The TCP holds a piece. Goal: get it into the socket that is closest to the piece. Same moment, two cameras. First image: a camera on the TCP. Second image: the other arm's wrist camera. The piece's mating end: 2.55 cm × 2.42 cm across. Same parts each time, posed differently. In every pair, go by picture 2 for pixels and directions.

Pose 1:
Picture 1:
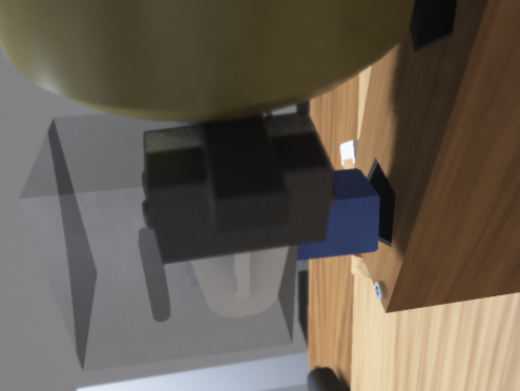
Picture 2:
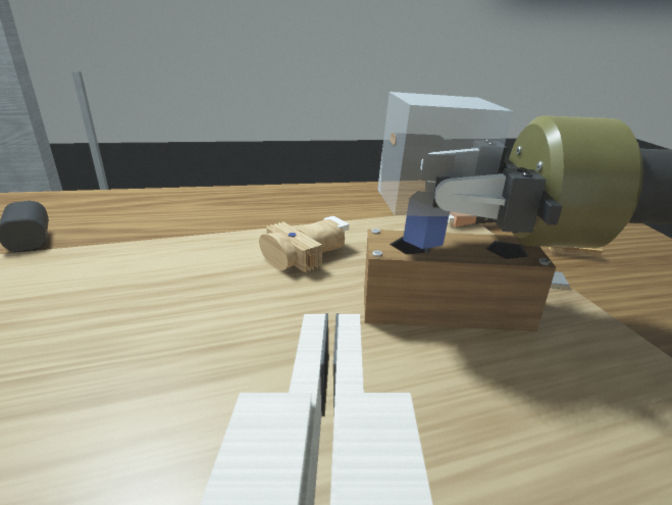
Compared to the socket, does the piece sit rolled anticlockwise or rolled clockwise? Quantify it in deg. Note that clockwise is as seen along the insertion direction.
anticlockwise, 11 degrees

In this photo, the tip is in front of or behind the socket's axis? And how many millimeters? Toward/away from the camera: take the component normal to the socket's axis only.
in front, 7 mm

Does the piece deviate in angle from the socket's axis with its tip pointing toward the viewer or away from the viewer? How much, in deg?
toward, 1 degree

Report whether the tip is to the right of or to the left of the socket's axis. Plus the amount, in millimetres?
right, 7 mm

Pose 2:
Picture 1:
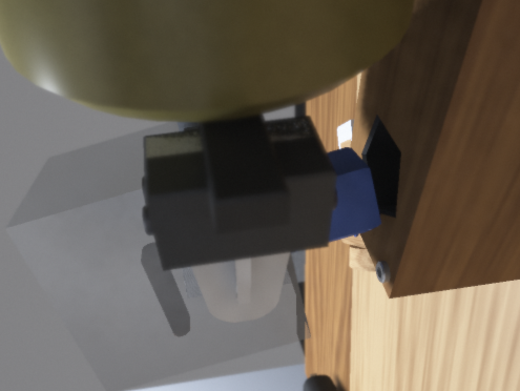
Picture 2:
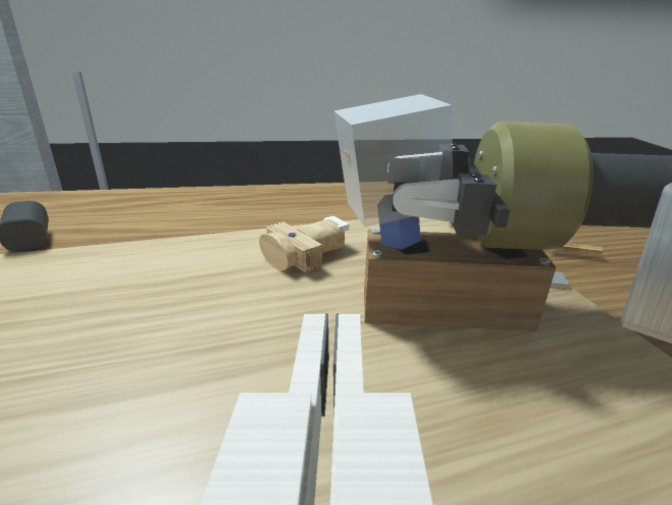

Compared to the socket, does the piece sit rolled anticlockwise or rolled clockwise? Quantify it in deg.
anticlockwise, 15 degrees

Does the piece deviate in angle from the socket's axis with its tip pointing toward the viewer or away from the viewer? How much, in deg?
away, 3 degrees

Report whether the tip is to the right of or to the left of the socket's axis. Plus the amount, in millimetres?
left, 7 mm
